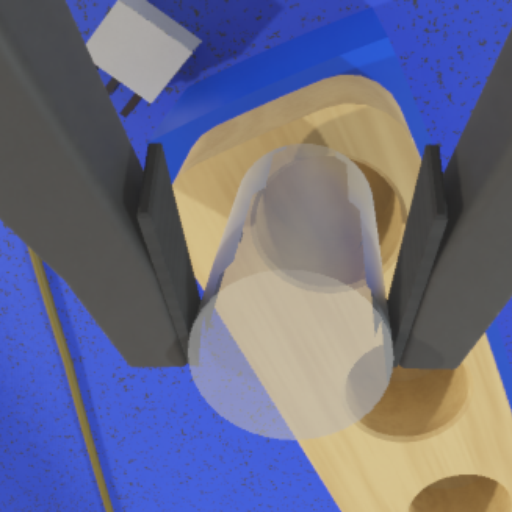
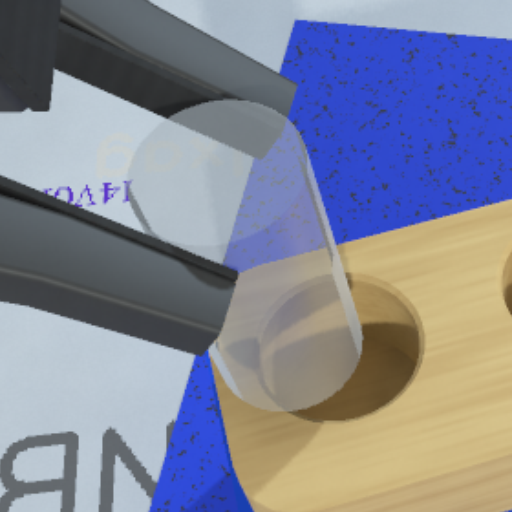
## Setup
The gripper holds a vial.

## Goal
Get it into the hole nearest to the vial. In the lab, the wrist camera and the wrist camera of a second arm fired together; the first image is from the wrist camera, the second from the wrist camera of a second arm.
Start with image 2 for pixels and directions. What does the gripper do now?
Move the vial 8 mm to the right. Then guide it straight in.
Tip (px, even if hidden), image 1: (304, 206)
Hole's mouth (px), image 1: (329, 226)
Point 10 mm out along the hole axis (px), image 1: (329, 248)
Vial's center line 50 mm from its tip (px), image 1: (290, 352)
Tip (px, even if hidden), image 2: (291, 348)
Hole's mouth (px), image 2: (339, 345)
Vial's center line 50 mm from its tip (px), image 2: (221, 179)
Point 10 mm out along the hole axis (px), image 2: (331, 317)
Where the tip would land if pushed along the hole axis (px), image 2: (296, 364)
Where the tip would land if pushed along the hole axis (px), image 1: (305, 194)
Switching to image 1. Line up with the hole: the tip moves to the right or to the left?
Right
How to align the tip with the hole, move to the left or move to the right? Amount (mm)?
Right, 5 mm
